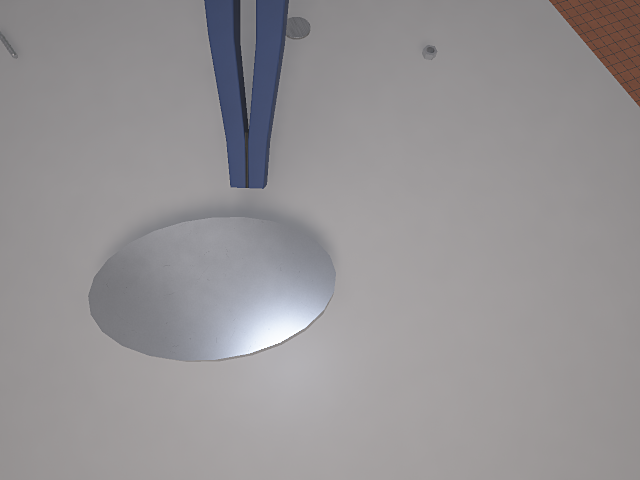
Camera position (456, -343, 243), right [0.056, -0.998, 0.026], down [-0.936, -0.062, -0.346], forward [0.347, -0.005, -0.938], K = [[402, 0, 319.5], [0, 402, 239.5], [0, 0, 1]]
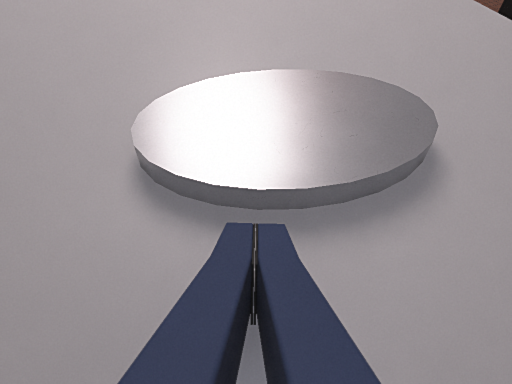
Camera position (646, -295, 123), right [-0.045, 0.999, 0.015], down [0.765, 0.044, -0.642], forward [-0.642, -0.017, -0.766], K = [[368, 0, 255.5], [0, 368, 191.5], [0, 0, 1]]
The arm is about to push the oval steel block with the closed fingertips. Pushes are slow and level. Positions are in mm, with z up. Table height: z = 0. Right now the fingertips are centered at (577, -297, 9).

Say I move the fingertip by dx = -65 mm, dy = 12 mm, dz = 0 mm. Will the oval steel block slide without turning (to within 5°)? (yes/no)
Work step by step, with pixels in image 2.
The push goes from (255, 247) to (287, 129).
In image 2, it goes mostly up.
The center of mass is at (286, 130).
The push's line passes through the center of mass.
Pushing up, through the center of mass, slides it with almost no turn.
Answer: yes

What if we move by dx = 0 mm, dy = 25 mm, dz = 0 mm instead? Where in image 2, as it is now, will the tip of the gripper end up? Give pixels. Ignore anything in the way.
(324, 250)

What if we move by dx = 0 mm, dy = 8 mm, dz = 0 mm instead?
(276, 248)

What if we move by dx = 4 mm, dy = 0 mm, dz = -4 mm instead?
(254, 262)

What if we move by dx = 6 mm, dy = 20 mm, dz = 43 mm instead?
(334, 184)
